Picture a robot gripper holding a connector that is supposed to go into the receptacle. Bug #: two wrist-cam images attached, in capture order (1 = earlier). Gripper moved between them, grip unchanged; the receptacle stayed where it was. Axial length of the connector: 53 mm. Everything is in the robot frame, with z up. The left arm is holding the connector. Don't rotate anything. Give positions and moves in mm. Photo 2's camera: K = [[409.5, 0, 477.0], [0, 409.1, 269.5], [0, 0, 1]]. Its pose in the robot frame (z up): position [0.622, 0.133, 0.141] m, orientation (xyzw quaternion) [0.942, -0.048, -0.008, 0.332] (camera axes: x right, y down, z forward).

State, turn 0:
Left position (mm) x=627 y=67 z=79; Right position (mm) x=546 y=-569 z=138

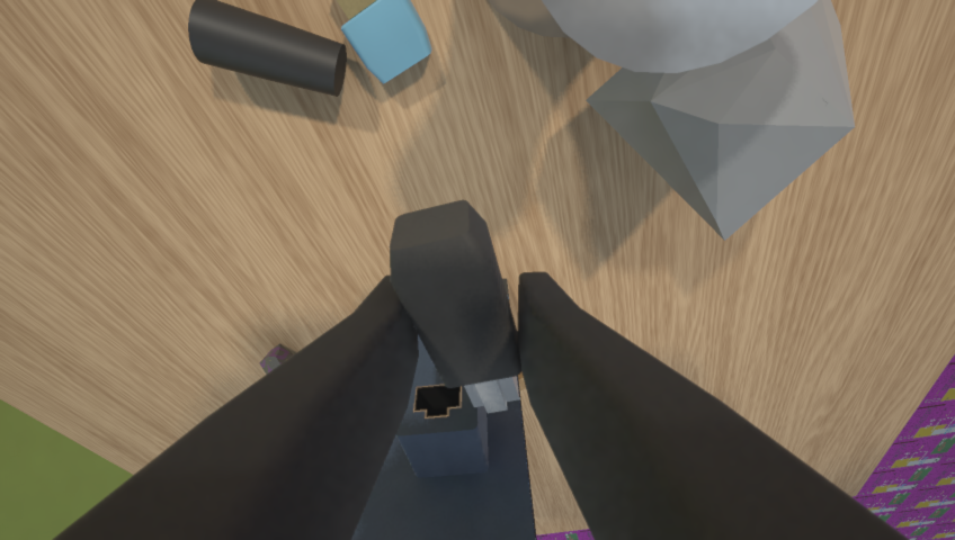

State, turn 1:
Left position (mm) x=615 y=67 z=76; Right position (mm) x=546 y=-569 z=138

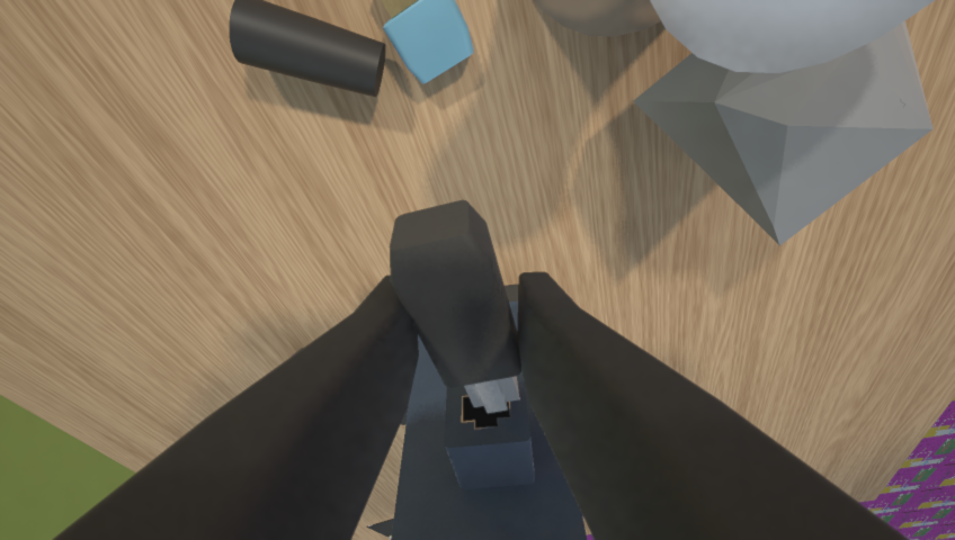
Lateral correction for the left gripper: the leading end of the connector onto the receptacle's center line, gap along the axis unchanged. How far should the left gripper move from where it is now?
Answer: x=-3 y=0 z=0
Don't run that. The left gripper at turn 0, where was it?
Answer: x=627 y=67 z=79
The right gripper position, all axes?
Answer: x=546 y=-569 z=138
